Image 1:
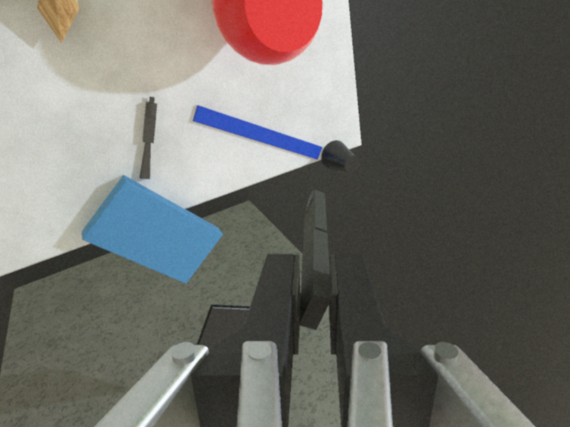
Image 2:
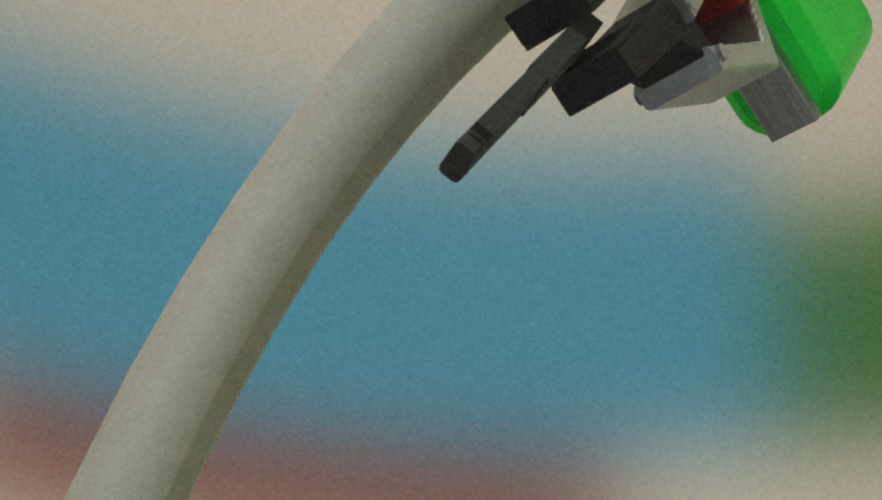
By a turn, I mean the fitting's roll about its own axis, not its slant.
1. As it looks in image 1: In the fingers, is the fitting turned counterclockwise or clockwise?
Clockwise

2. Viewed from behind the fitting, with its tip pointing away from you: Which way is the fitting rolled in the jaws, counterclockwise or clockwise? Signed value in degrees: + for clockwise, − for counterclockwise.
21

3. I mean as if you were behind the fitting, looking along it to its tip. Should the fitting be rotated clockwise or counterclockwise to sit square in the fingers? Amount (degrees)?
Counterclockwise, 21°

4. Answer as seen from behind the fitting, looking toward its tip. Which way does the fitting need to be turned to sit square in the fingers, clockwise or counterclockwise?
Counterclockwise
